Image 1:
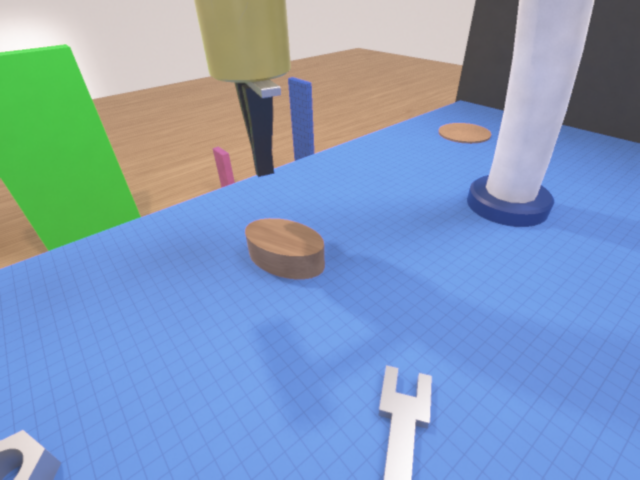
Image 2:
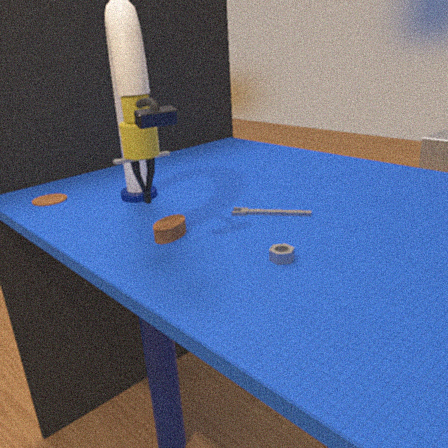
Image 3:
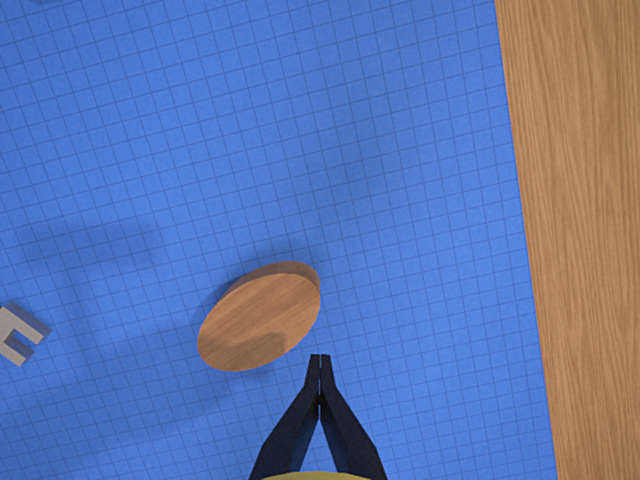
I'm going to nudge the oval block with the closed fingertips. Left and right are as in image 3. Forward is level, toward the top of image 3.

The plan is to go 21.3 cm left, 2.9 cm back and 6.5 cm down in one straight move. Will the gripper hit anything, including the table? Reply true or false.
false
